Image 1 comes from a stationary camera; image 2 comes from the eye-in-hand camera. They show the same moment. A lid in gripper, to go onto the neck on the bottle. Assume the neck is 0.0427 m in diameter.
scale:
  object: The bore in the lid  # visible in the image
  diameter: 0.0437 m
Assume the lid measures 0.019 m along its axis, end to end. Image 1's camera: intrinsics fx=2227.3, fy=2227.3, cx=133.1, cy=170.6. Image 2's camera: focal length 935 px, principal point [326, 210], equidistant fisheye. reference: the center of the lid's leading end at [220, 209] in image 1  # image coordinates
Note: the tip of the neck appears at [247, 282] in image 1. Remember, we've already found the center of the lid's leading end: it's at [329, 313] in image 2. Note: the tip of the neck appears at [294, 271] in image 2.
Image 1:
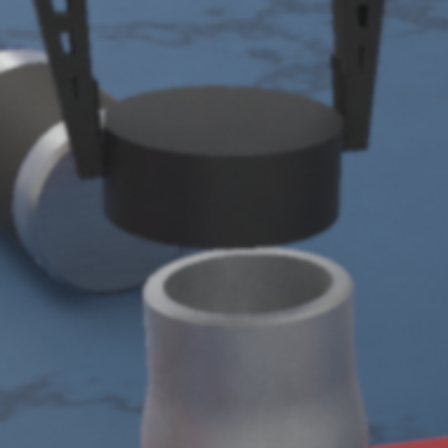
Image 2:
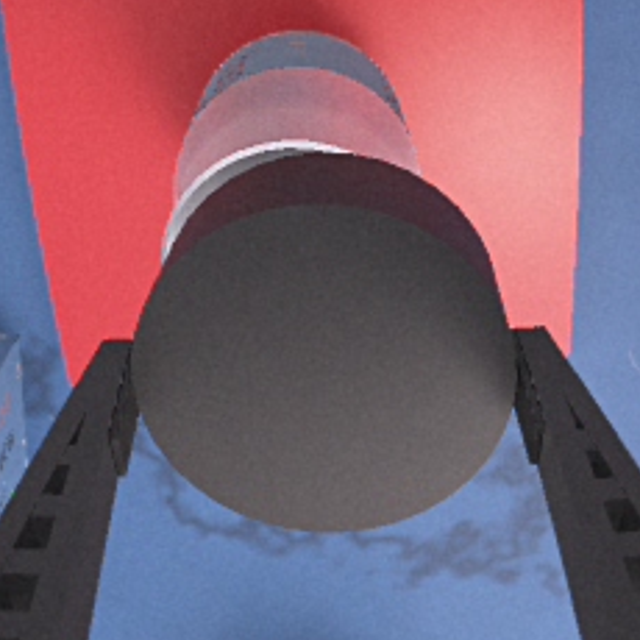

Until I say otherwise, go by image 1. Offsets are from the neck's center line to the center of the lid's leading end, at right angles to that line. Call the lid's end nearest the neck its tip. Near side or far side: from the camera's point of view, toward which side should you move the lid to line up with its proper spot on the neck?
Far side
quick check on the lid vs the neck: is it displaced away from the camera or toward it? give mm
toward the camera, 2.5 mm
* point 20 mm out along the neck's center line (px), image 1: [243, 190]
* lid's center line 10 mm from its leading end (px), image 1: [221, 162]
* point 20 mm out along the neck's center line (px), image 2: [292, 335]
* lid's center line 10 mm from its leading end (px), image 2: [325, 349]
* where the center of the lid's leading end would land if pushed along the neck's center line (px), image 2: [326, 261]
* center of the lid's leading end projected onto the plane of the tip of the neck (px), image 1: [224, 288]
